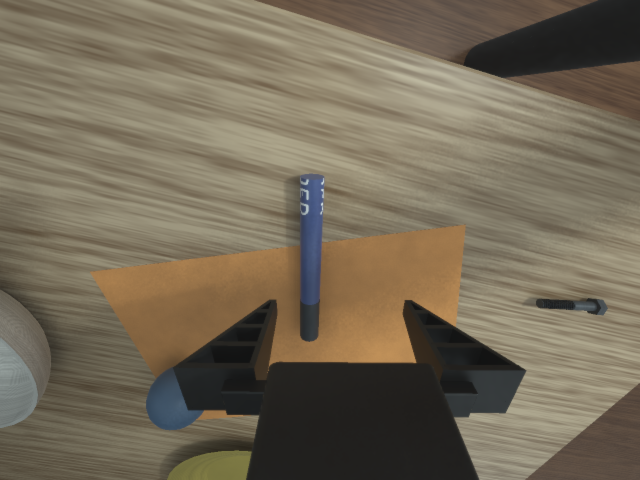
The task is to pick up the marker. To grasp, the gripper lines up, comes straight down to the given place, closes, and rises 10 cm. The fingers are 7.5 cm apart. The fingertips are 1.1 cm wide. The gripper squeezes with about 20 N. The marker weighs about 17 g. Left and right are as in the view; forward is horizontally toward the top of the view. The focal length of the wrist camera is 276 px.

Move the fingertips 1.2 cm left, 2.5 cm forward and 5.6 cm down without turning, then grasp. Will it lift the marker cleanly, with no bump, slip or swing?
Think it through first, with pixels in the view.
Open fingertips: (269, 228) and (372, 229)
Their height above the table: 0.4 cm
Way in: clear.
The fingers overlap it by 1.3 cm from their tips.
Width at the pads: 1.7 cm
Once gripped, the pads press on it head-on.
Weight: about 17 g
Center of mass: (310, 267), 3.1 cm horizontally from the middle of where it's gripped
The pads can hold that.
Answer: Yes.
